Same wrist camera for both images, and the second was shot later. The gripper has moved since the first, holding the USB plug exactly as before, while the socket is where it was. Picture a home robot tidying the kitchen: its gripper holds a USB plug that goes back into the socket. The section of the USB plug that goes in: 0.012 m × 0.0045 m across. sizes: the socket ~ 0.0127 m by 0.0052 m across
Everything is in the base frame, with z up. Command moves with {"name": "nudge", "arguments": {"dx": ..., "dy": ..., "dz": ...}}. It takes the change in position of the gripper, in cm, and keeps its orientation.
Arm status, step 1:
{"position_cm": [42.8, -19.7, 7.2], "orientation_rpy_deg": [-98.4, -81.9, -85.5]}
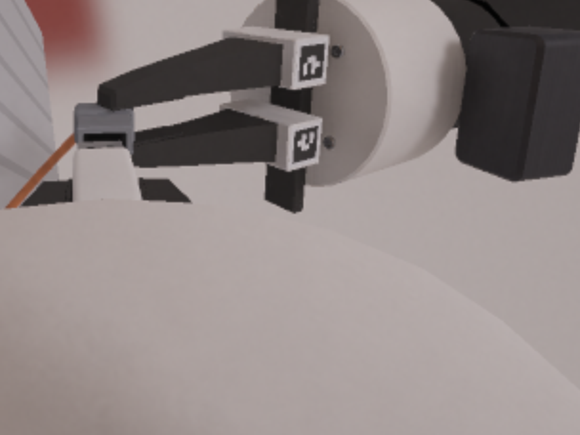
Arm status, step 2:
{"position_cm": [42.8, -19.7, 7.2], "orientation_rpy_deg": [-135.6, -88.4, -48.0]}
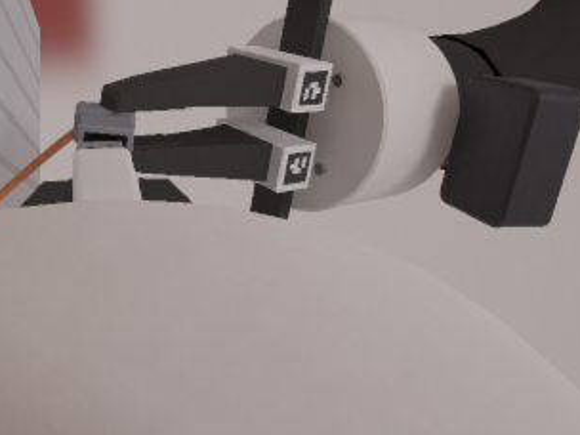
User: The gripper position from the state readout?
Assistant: [42.8, -19.7, 7.2]
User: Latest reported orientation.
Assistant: [-135.6, -88.4, -48.0]
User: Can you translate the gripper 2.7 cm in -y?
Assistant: {"name": "nudge", "arguments": {"dx": 0.0, "dy": -2.7, "dz": 0.0}}
